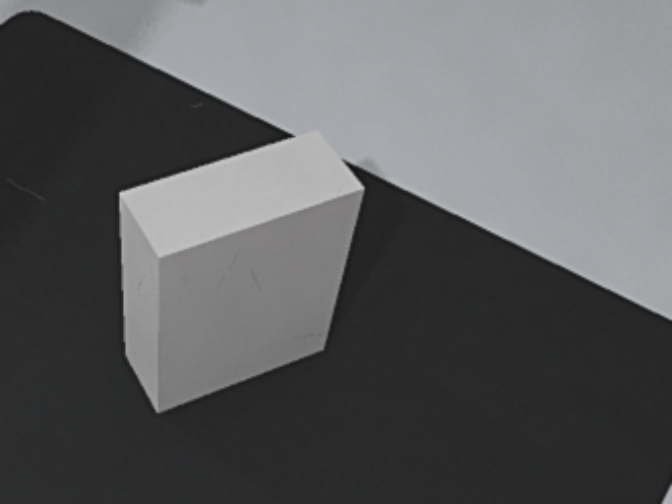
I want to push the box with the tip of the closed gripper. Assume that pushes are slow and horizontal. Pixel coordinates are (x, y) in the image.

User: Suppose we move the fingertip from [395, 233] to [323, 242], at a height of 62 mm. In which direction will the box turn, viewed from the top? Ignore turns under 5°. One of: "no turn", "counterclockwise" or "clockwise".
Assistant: no turn
